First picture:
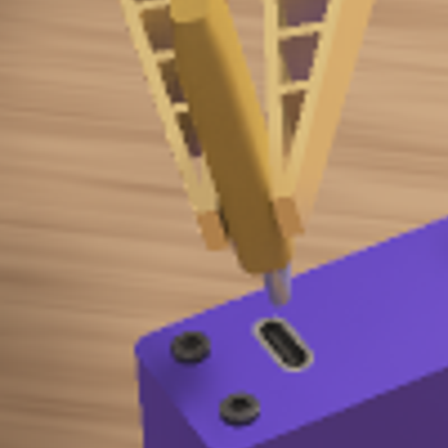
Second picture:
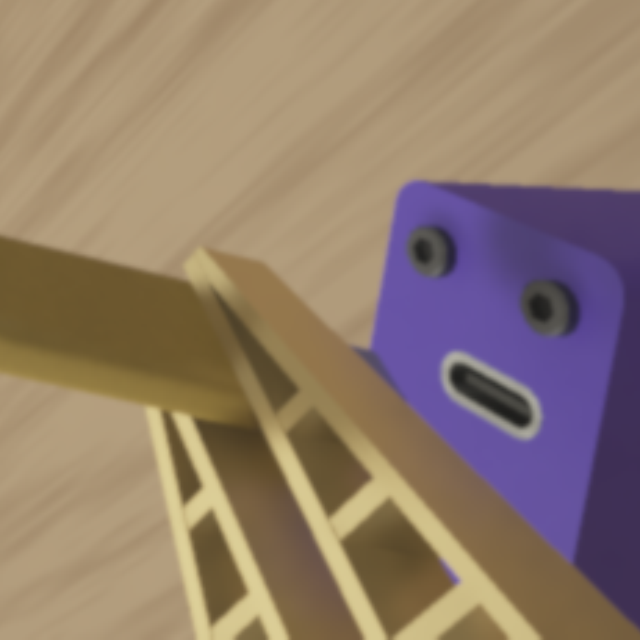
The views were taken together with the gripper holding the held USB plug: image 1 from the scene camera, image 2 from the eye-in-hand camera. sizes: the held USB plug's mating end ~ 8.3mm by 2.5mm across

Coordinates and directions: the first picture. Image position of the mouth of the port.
[283, 344]

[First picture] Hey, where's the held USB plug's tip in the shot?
[280, 281]

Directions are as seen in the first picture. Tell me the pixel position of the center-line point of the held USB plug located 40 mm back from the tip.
[199, 28]

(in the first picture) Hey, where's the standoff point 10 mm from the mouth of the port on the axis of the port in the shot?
[279, 278]

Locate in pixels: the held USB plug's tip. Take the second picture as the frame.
[388, 393]

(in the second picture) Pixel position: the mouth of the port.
[489, 394]

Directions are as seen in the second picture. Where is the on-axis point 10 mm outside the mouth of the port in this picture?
[383, 391]

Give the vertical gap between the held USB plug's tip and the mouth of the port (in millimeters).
9.5 mm

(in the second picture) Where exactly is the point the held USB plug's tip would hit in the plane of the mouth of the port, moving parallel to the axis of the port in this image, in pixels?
[489, 395]

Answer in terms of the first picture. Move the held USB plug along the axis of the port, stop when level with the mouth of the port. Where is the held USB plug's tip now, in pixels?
[284, 344]

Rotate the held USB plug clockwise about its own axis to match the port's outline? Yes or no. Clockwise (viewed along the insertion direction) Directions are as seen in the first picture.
no

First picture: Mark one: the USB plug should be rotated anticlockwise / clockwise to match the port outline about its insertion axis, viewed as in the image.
anticlockwise

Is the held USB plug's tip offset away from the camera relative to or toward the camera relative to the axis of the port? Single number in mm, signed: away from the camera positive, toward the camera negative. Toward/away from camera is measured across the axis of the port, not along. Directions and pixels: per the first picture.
0.0

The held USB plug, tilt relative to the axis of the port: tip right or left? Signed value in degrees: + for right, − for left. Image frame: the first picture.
10

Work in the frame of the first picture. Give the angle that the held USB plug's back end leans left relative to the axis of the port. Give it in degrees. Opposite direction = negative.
10

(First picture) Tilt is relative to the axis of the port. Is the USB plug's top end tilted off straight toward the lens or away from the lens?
Toward the lens, 5 degrees.

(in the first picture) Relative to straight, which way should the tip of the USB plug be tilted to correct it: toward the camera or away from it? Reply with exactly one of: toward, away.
toward

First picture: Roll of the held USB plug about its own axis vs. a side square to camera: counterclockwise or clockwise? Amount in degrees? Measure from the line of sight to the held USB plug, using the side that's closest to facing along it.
clockwise, 11 degrees
